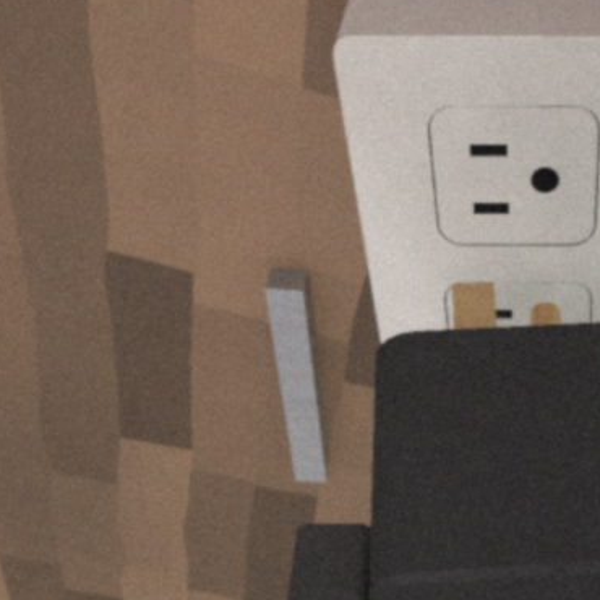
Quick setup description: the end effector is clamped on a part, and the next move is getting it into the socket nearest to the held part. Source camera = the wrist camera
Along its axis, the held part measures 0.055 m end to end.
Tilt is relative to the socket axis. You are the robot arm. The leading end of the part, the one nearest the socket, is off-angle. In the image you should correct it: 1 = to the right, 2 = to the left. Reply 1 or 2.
1

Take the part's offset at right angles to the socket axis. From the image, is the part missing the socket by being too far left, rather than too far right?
Yes

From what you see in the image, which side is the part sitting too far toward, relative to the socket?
The left

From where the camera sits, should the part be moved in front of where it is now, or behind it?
behind

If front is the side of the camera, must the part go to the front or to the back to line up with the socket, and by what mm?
To the back, 7.6 mm.

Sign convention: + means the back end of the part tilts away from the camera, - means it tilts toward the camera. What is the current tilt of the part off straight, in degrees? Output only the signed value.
+8
